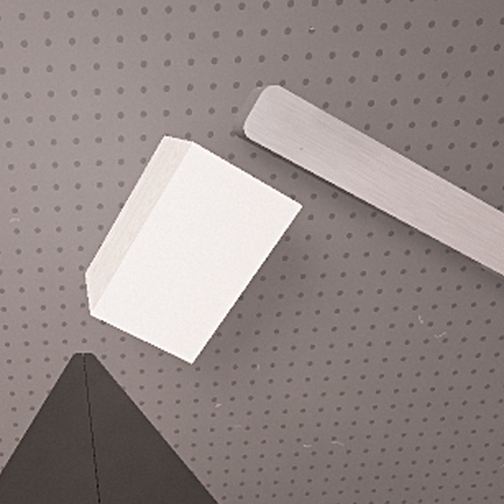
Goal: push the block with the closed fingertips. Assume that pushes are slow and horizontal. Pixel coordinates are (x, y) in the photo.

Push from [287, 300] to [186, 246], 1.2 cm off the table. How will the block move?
It slides along with almost no turn.
